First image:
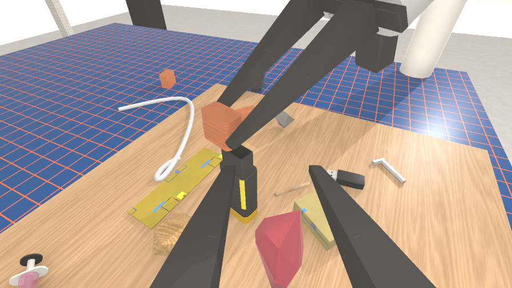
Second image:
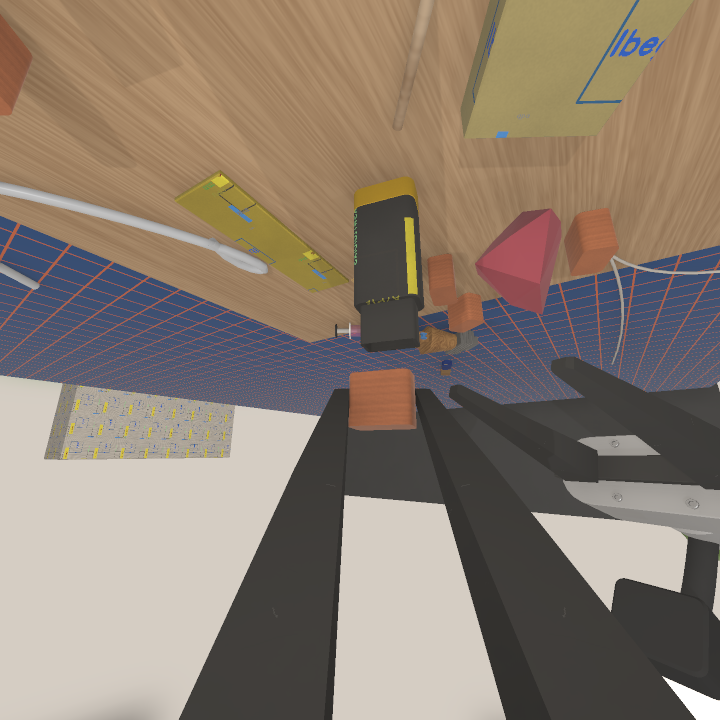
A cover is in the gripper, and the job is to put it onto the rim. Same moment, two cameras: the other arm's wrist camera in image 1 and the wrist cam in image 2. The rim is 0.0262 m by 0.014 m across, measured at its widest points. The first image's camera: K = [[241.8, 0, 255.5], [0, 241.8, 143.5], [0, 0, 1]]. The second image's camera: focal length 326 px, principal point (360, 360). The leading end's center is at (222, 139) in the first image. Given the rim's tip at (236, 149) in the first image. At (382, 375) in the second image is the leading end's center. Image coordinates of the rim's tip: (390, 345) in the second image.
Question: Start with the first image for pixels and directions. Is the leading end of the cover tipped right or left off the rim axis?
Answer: left
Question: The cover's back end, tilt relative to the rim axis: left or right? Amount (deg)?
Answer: right, 2 deg
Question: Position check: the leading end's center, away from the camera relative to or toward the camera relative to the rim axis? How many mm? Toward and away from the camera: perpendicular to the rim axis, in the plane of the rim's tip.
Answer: toward, 0.1 mm
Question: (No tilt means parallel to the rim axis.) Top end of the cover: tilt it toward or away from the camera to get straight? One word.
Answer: toward
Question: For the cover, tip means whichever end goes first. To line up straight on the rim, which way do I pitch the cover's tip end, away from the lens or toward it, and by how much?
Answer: Away from the lens, 2°
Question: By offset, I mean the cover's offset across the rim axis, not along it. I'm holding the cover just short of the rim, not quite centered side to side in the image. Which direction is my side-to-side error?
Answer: Leftward.
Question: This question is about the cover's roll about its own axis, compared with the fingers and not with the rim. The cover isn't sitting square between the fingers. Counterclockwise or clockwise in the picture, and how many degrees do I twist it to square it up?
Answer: Clockwise, 19°
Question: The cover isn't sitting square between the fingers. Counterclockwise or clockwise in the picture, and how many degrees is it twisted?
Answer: Counterclockwise, 19°
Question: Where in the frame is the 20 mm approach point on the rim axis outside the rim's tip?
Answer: (235, 130)
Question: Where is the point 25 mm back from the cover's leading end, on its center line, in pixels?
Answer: (221, 112)
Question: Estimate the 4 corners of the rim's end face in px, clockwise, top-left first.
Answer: (219, 146), (231, 139), (254, 152), (242, 161)
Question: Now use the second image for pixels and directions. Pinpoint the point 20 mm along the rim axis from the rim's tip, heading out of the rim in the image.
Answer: (391, 387)
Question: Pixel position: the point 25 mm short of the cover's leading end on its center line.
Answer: (382, 426)
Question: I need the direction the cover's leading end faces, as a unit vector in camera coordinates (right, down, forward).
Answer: [0.01, -0.95, 0.32]
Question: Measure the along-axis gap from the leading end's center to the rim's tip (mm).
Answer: 12.1 mm
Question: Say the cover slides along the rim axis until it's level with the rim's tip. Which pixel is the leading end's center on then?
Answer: (381, 351)
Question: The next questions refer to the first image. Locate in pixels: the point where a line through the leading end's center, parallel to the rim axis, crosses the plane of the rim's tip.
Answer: (224, 150)
